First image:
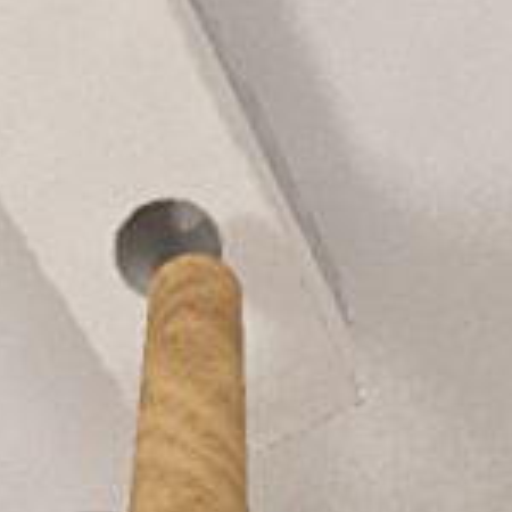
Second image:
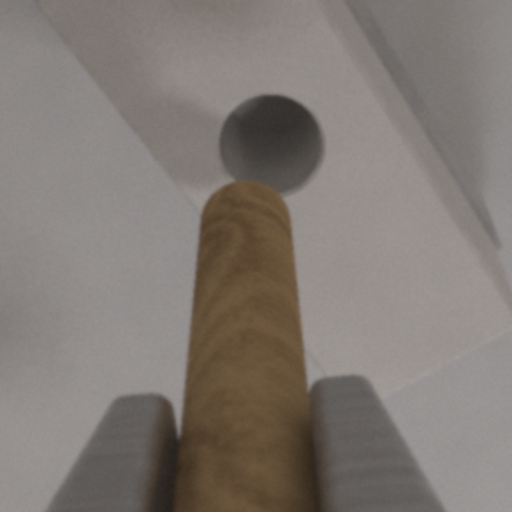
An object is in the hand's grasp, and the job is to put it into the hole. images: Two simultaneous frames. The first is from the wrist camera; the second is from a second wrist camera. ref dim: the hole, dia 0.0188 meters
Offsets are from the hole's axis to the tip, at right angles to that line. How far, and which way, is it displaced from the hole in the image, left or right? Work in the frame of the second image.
3.5 mm left
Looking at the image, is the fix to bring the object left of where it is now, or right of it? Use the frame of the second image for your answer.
The fix is to bring it right.
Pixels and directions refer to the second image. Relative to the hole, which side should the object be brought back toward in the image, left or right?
Right
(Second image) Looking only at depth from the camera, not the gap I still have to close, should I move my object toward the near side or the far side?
Toward the near side.
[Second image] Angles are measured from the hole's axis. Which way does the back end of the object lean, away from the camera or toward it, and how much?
Toward the camera, 3 degrees.
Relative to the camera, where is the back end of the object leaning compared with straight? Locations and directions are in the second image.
Toward the camera
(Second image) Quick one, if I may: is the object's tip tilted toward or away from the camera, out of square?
Away
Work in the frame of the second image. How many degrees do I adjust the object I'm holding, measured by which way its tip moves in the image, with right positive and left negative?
2°
